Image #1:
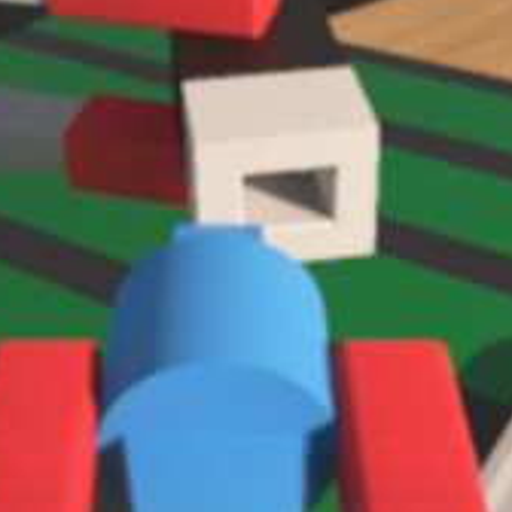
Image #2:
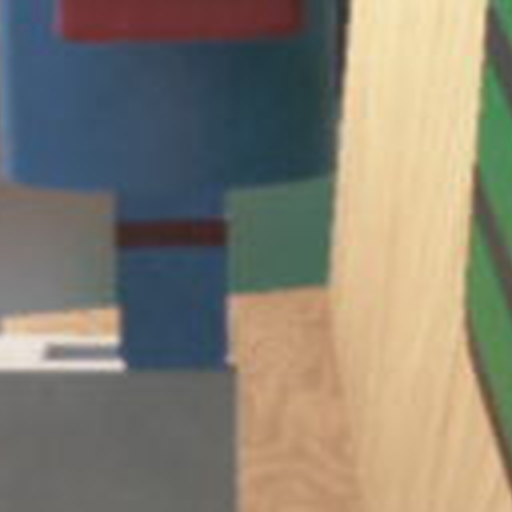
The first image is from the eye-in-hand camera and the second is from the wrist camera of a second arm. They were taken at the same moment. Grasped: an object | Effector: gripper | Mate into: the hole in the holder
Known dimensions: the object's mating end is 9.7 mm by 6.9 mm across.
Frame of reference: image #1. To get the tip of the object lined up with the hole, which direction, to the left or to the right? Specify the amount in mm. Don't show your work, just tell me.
8.7 mm right

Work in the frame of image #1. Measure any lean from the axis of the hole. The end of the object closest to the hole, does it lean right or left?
It leans right.

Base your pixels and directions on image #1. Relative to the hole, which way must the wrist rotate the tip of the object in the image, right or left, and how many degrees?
Left, 7 degrees

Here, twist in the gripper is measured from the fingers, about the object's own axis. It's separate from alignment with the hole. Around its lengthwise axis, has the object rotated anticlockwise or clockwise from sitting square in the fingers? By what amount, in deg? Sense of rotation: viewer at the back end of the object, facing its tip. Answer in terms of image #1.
0°

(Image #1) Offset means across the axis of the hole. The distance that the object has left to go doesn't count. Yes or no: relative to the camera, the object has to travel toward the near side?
Yes

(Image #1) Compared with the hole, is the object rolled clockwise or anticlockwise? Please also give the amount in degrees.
2° clockwise

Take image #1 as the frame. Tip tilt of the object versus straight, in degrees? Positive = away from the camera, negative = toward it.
+3°

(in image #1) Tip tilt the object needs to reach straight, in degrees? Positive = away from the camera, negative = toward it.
-3°
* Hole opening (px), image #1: (287, 200)
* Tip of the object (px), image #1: (218, 245)
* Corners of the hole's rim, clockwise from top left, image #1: (241, 177), (333, 168), (332, 223), (242, 232)
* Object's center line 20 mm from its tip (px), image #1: (218, 374)
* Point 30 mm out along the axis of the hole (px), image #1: (349, 406)
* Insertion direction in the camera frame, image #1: [-0.13, -0.43, 0.89]
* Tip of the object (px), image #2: (173, 354)
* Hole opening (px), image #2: (102, 351)
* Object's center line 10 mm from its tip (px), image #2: (169, 203)
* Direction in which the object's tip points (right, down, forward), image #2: [0.03, 0.99, 0.15]
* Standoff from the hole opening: 0.8 mm
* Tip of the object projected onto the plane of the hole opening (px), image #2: (173, 365)
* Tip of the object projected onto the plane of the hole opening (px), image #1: (217, 241)

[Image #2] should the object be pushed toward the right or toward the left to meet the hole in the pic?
toward the left

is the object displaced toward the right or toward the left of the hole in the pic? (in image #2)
toward the right
